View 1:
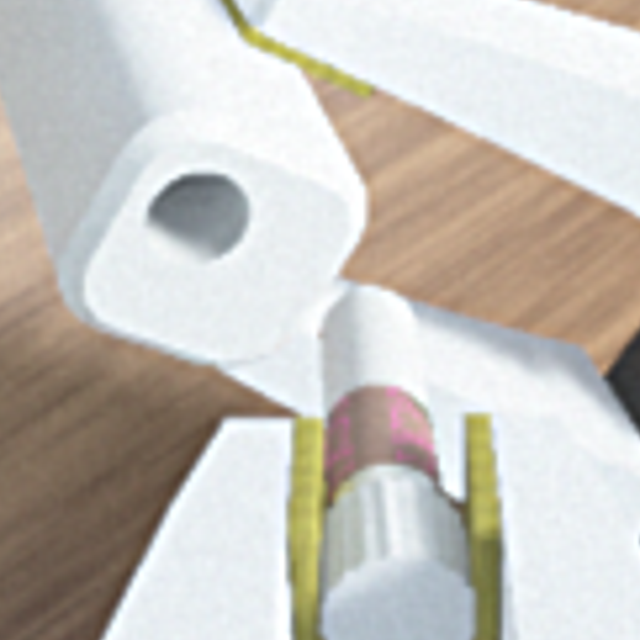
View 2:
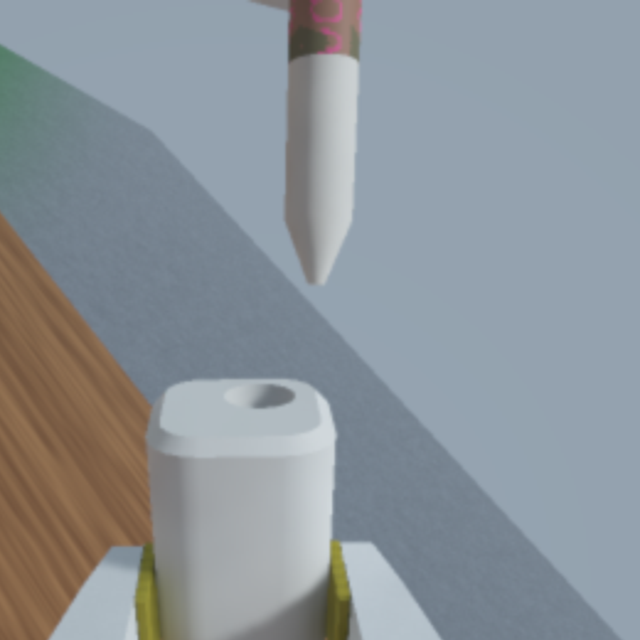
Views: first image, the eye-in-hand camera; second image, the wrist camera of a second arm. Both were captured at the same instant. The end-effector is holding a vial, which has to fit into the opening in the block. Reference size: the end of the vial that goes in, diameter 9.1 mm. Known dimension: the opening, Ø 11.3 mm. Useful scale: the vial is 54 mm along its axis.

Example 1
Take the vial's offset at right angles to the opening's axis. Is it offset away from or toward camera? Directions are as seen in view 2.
Toward
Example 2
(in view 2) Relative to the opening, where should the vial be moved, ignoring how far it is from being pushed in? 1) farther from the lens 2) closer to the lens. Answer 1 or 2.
1
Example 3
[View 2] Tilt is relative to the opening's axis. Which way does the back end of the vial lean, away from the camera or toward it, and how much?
Away from the camera, 18 degrees.
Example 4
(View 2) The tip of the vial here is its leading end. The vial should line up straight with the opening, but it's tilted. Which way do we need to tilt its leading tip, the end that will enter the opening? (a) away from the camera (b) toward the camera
a
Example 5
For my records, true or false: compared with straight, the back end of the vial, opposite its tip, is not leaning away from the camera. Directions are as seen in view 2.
False
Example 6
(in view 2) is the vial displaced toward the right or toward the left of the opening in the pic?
toward the right
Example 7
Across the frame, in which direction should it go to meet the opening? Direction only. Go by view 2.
left
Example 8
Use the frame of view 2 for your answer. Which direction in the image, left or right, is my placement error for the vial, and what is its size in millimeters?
Right, 8 mm
